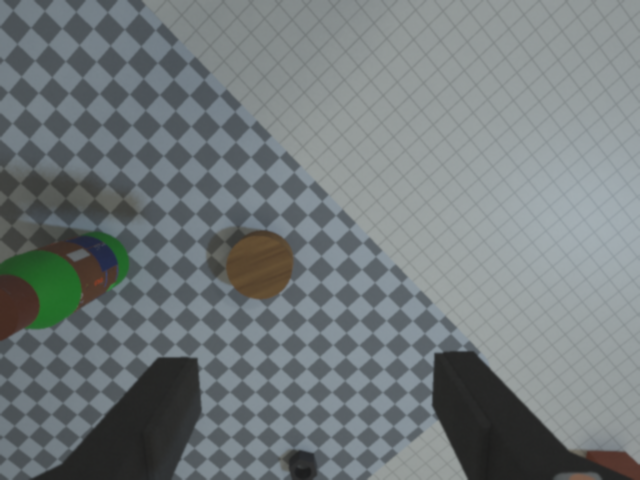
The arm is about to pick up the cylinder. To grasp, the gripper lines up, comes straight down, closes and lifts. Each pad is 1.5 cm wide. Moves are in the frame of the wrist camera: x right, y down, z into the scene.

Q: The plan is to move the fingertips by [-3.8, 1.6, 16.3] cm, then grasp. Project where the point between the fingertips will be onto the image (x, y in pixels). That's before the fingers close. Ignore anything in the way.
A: [262, 318]

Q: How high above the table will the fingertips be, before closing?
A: 1.5 cm

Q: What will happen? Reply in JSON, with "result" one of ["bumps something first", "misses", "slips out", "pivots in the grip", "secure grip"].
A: {"result": "misses"}

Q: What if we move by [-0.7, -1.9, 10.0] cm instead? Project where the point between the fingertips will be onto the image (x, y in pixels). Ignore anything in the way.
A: [303, 274]

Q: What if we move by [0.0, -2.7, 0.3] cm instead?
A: [316, 275]

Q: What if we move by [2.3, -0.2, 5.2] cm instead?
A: [376, 328]

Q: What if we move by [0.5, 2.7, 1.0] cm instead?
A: [336, 462]

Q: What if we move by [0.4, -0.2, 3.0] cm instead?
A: [329, 344]

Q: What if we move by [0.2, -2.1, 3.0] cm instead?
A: [323, 283]
